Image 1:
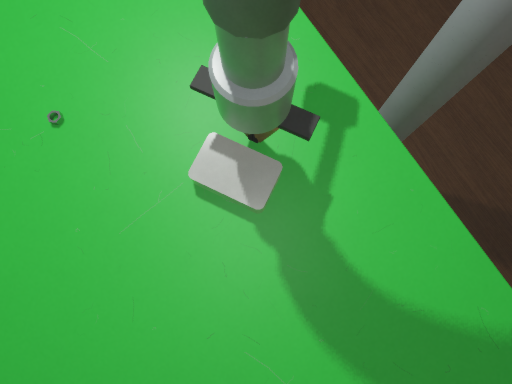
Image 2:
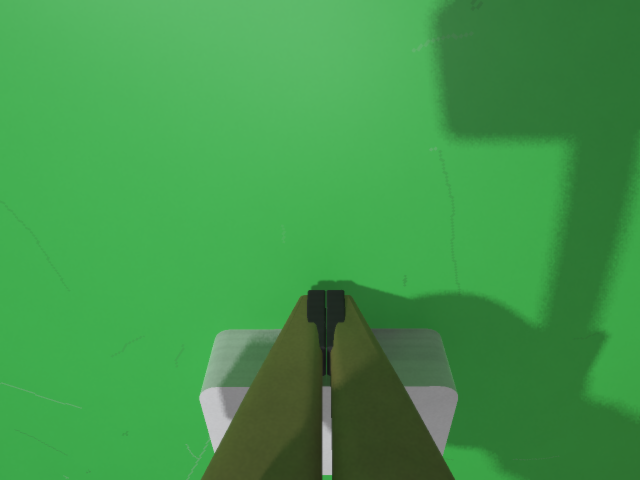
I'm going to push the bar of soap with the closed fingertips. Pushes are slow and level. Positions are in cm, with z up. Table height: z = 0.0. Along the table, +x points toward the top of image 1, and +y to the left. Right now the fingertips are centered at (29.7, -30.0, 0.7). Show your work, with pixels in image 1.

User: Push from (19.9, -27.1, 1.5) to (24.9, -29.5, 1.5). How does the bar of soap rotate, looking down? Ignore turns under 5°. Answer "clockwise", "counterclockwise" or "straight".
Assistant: Center of mass: (236, 173)
Path: (223, 233) to (249, 181)
Looking along the push, its line passes 1.6 cm right of the center of mass.
Pushing on the right turns it counterclockwise.
Answer: counterclockwise
